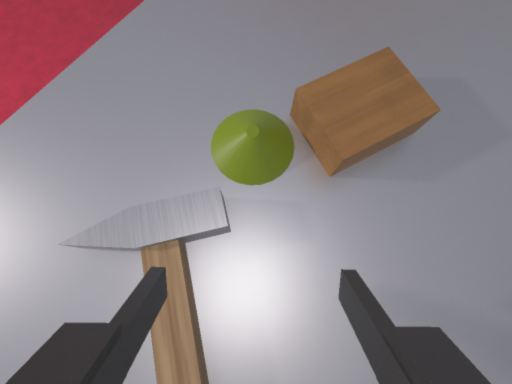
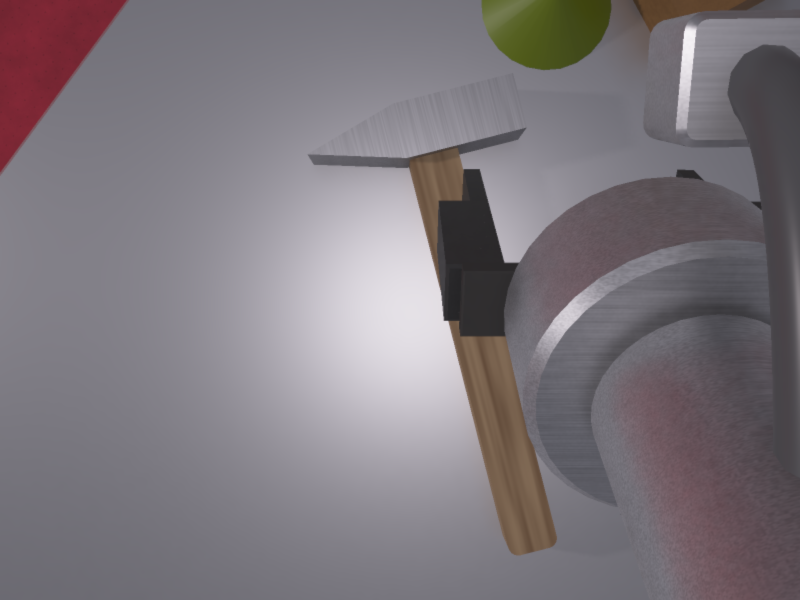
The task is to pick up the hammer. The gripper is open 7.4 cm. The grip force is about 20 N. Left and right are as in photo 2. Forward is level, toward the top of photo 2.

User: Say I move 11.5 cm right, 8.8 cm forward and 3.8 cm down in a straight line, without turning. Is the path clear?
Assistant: No.
